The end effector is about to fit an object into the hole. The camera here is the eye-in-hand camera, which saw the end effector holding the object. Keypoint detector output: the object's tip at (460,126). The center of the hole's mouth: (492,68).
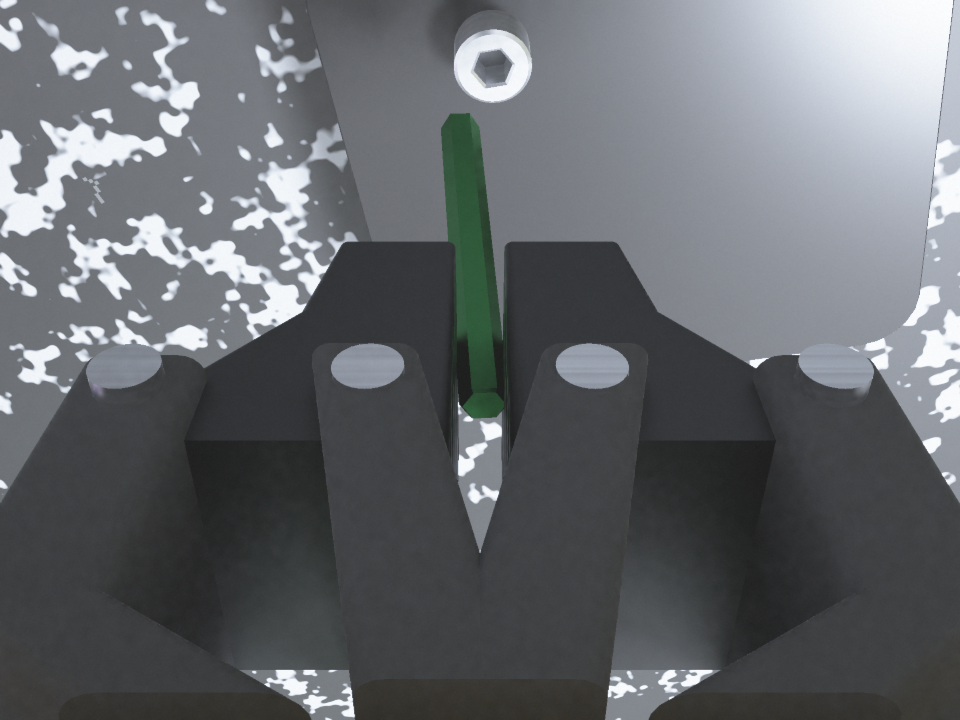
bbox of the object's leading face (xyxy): [441, 111, 478, 140]
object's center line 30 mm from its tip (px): (477,326)
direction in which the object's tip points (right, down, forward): [-0.06, -0.72, 0.69]
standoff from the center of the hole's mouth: 10.6 mm
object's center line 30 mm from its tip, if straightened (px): (460,298)
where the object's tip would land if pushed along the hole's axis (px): (459,81)
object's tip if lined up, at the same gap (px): (495,113)

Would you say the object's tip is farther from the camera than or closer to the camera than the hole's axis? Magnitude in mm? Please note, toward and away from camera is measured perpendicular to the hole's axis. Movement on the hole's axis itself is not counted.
farther, 1.4 mm

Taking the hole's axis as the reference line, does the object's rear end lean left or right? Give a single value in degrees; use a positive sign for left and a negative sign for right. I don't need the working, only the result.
-3

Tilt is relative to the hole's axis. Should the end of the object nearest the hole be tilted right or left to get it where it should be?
right

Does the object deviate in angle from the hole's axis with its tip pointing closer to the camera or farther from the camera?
closer

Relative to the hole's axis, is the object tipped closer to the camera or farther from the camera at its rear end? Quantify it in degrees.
farther, 6 degrees

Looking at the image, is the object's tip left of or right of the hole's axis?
left

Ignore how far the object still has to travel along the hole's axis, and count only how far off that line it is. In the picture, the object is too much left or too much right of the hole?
Too much left

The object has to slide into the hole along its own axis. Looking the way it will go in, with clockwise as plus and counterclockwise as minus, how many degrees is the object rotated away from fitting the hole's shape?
+10°
